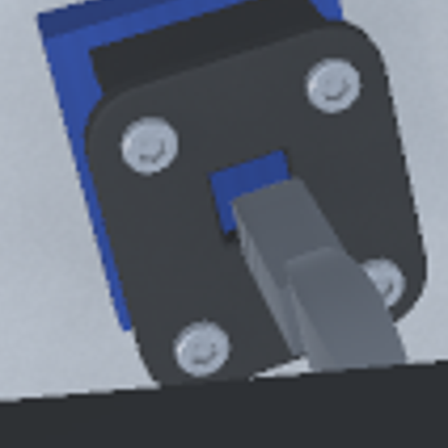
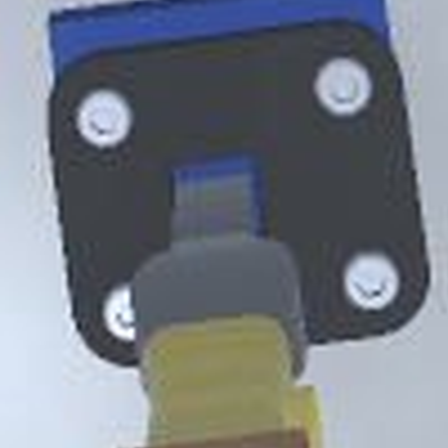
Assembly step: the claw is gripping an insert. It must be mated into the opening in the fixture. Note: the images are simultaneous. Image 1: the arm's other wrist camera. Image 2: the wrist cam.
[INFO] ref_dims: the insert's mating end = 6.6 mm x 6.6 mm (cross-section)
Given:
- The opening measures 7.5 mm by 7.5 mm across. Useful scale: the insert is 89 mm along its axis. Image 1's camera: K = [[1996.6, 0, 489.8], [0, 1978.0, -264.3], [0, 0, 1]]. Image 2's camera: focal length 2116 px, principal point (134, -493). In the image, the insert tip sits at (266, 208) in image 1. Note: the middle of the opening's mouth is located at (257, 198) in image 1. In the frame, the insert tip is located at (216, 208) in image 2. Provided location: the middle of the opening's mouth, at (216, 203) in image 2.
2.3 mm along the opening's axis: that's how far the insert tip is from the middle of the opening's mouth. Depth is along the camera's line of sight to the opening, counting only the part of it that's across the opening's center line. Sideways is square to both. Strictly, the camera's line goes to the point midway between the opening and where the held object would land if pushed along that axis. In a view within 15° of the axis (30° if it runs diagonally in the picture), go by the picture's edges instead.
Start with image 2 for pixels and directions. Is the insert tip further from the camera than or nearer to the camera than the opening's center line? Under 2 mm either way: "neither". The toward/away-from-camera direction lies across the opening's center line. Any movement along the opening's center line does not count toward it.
neither
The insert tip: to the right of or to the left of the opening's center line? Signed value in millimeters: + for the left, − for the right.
0.0
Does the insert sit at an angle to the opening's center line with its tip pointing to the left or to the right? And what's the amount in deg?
0°
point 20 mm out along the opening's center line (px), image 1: (315, 301)
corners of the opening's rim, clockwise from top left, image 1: (210, 176), (287, 150), (303, 219), (227, 245)
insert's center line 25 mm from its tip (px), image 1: (343, 344)
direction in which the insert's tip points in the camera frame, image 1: [-0.35, -0.23, 0.91]
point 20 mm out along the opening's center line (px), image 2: (217, 274)
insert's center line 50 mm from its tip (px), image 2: (220, 427)
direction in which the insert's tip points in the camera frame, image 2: [0.03, 0.04, 1.00]
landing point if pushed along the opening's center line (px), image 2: (216, 200)
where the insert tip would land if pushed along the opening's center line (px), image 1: (260, 197)
